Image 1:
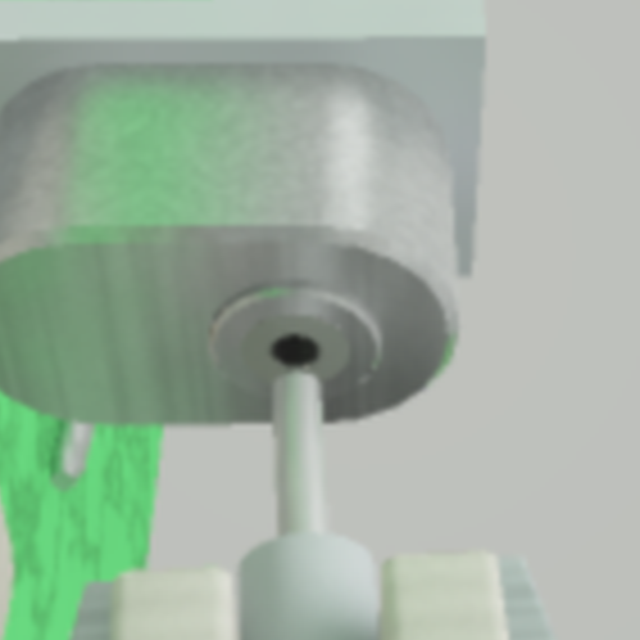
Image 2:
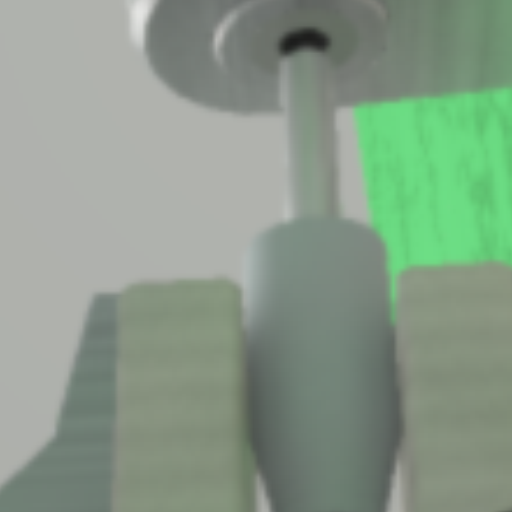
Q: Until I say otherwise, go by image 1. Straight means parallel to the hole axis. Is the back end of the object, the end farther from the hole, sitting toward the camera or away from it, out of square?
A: Away from it
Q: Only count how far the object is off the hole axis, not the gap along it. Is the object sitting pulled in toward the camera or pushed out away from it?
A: Pushed out away from the camera, 1.1 mm.
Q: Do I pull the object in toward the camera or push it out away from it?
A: Pull it in toward the camera, 1.1 mm.
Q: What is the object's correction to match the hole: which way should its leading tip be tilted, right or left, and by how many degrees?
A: Right, 4 degrees
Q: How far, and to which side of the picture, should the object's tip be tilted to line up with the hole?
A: 4° to the right
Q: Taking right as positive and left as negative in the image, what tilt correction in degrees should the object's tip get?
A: 4°
